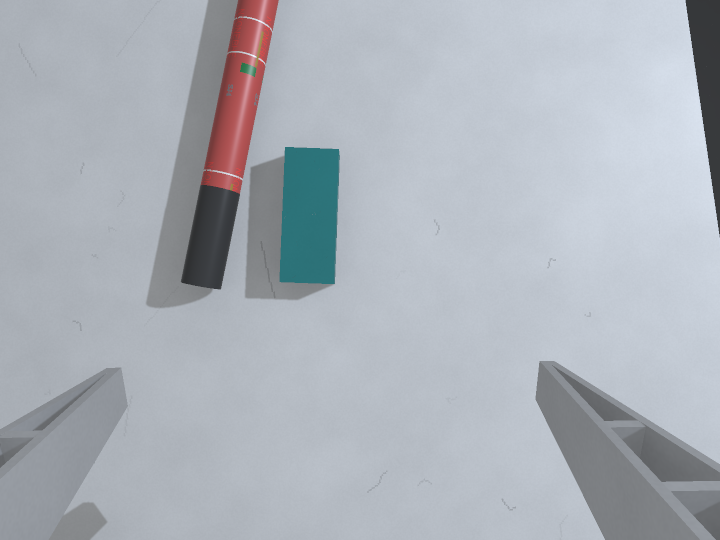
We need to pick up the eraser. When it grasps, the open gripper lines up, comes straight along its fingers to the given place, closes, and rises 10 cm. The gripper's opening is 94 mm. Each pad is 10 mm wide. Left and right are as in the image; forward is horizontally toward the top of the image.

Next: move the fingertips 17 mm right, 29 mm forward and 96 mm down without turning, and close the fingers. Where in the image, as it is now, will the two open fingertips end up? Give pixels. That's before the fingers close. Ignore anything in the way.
[268, 269] and [496, 266]

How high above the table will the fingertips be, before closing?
8 mm

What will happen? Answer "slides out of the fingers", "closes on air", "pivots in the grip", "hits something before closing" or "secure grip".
slides out of the fingers
